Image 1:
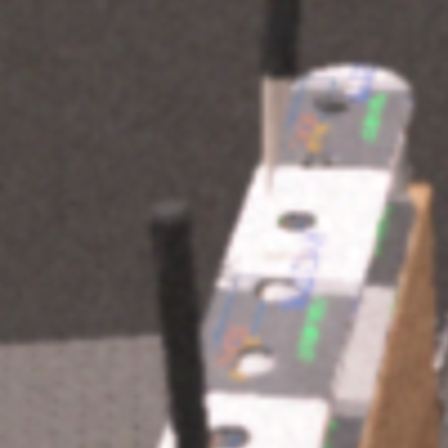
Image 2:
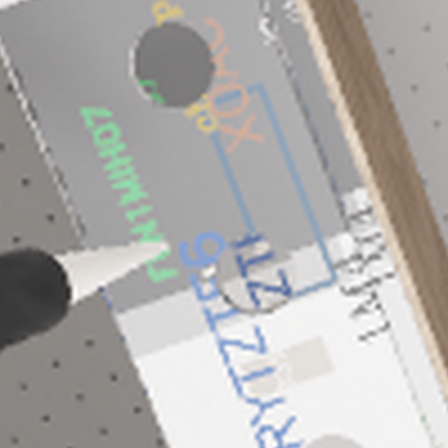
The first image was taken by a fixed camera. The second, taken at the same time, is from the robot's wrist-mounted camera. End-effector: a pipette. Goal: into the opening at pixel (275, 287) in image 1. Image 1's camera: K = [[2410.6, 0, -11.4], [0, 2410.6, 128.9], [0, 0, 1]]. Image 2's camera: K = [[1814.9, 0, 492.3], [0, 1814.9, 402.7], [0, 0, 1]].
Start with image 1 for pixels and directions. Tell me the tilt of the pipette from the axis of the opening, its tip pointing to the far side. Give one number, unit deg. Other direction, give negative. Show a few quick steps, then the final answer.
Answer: If it were straight, the pipette would be seen about 58° from end-on
It's seen about 49° from end-on
Its tail end leans 58 - 49 = 9° to the near side, so its tip points to the far side
Answer: 9
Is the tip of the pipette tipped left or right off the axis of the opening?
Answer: left
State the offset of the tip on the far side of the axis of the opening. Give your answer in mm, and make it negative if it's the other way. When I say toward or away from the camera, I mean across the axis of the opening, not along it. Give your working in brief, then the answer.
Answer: Image 1: tip at (268, 196), opening at (275, 287)
Image 2: tip at (162, 245), opening at (255, 275)
Let g be the gap along the axis, d the offset away from image 1's camera, and s the offset to the right in image 1
s ≈ -0.1 mm
In image 1 it looks 20.5 mm out along the axis: 0.83 g + 0.56 d = 20.5
In image 2 it looks -10.8 mm across the axis (right is positive): 0.87 d - 0.49 s = -10.8
Solving: g = 33.1 mm, d = -12.5 mm
Answer: -12.5
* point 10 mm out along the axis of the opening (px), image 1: (272, 252)
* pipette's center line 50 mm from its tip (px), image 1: (281, 18)
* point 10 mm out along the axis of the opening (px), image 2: (247, 292)
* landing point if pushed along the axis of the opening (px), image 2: (202, 196)
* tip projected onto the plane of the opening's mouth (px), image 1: (277, 317)
